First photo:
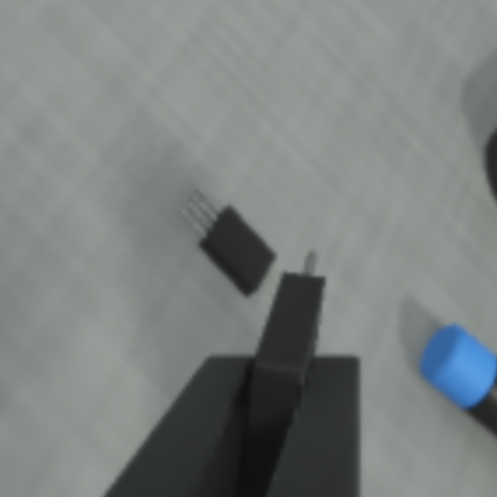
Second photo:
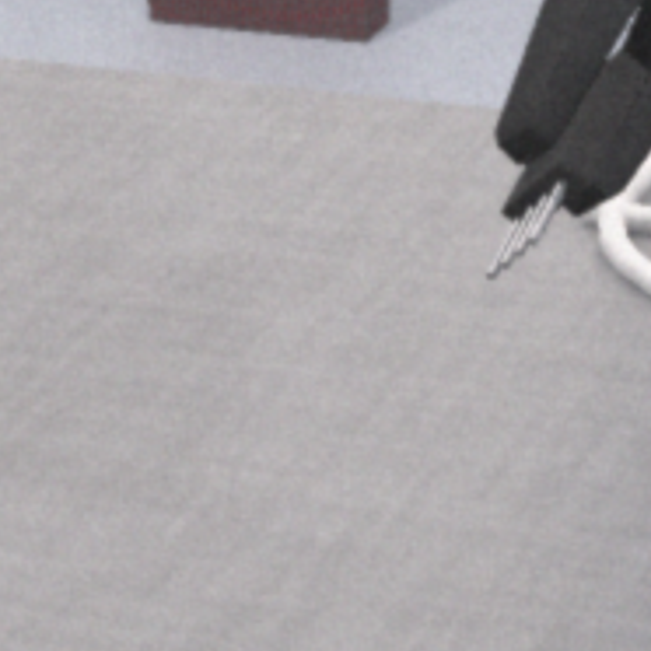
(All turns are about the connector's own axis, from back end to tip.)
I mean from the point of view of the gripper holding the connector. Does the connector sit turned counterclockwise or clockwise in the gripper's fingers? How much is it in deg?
clockwise, 8 degrees

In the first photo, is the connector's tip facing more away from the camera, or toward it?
away

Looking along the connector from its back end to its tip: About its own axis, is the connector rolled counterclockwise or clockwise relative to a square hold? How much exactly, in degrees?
clockwise, 8 degrees

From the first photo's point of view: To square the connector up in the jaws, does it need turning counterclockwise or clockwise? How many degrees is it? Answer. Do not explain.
counterclockwise, 8 degrees
